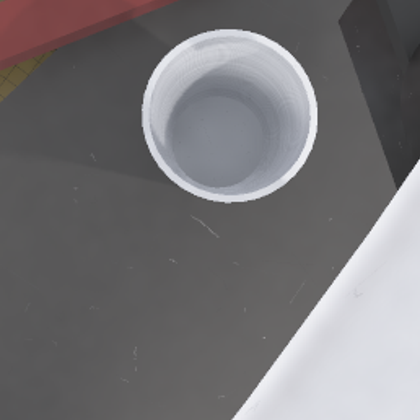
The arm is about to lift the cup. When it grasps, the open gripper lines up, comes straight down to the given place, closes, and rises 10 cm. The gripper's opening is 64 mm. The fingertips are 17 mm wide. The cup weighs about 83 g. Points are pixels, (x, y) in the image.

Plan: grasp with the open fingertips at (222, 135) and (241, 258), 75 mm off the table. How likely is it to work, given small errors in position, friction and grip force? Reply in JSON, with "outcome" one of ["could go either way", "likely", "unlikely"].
{"outcome": "likely"}
